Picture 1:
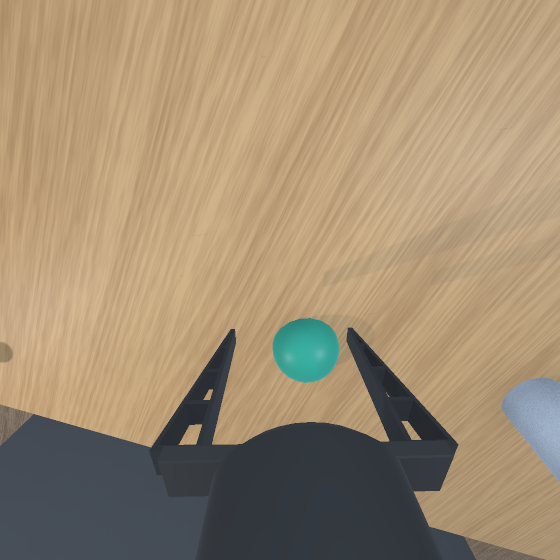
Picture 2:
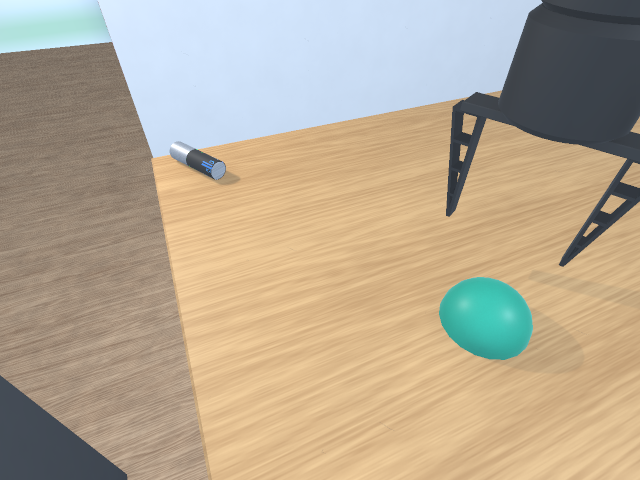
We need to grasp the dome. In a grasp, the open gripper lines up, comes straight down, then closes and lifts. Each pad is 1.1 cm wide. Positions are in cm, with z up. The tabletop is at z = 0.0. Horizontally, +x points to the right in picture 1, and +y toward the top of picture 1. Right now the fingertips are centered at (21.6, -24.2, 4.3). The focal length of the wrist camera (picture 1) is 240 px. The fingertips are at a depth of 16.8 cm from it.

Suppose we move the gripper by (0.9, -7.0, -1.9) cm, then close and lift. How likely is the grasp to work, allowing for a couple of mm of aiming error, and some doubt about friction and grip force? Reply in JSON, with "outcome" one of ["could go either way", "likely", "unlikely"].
{"outcome": "unlikely"}

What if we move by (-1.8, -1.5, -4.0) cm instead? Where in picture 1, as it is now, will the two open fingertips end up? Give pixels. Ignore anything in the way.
(223, 323) and (312, 322)

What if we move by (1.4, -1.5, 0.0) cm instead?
(256, 353) and (364, 351)

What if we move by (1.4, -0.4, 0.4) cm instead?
(255, 343) and (368, 341)

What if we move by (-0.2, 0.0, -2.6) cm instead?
(237, 316) and (335, 315)

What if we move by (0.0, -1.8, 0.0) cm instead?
(237, 356) and (344, 355)

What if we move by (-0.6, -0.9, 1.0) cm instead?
(225, 356) and (341, 354)

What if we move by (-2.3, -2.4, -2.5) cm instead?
(214, 342) and (307, 341)
